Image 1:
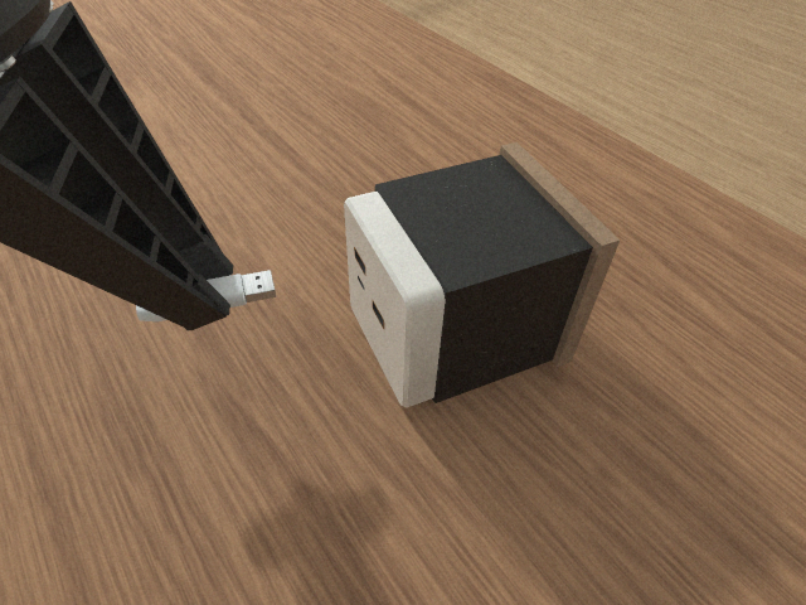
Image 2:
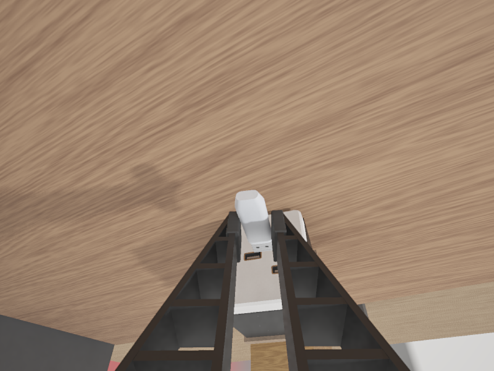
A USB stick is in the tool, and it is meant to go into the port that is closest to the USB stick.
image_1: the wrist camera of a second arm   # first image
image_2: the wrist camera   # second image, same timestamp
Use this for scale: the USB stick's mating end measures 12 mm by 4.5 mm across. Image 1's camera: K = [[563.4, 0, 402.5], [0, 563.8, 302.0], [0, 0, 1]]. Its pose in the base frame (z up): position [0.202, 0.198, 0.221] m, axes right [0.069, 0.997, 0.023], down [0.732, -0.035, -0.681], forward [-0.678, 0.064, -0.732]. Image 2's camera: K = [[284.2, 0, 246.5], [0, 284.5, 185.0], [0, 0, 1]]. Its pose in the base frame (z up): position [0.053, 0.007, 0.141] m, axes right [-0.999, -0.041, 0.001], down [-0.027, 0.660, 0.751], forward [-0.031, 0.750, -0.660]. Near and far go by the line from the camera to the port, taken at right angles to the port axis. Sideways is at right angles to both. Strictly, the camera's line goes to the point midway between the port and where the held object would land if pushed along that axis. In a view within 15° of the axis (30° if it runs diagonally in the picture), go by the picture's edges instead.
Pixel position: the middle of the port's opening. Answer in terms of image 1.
(360, 261)

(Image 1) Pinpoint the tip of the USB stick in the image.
(273, 283)

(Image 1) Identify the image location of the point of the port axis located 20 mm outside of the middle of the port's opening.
(316, 273)

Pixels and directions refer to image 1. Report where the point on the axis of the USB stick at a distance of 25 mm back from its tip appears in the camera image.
(210, 295)

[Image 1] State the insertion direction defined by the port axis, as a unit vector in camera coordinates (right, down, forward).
[0.91, -0.28, 0.29]

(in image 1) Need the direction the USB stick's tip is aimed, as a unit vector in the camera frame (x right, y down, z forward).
[0.95, -0.20, 0.23]

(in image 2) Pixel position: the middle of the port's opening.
(281, 268)

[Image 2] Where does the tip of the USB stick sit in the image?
(263, 248)

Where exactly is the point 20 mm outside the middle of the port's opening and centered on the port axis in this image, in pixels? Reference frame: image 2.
(274, 255)

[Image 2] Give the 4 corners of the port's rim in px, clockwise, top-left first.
(272, 266), (289, 264), (290, 271), (272, 273)

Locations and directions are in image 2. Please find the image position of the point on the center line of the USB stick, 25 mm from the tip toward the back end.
(256, 226)

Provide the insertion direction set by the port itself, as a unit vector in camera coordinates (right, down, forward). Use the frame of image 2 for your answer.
[0.30, 0.63, 0.72]

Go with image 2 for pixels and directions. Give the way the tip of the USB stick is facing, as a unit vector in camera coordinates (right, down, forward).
[0.19, 0.64, 0.75]

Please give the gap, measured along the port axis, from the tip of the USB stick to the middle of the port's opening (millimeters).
38.7

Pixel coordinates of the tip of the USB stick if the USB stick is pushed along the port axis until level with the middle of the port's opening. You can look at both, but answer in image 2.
(277, 274)

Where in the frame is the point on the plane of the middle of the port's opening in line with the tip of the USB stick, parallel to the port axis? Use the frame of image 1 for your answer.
(361, 258)

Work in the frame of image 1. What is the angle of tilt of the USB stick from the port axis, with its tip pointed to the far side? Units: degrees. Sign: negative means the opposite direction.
-4

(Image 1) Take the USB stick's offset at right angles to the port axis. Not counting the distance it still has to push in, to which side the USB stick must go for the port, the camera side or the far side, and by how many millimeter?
To the far side, 4.4 mm.

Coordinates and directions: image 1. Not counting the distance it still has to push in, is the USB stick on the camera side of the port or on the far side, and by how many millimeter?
On the camera side, 4.4 mm.

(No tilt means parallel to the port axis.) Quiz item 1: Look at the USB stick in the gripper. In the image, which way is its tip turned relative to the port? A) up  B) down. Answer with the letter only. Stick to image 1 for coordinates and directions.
B

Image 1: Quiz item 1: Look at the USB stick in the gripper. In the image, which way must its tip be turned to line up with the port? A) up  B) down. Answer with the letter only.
A

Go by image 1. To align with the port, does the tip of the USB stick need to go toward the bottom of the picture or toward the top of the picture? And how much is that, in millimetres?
0.8 mm down
